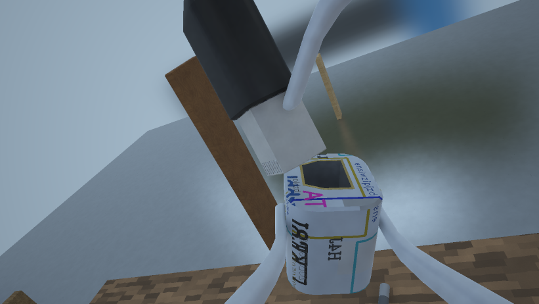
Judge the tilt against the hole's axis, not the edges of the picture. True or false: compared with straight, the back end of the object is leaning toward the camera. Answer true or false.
false
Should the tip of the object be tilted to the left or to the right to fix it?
The tip should be tilted to the left.
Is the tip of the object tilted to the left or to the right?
The tip is tilted to the right.
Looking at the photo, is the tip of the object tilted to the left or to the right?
To the right.
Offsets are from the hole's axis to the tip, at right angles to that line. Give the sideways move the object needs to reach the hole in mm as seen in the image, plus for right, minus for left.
+8.7 mm
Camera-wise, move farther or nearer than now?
Farther
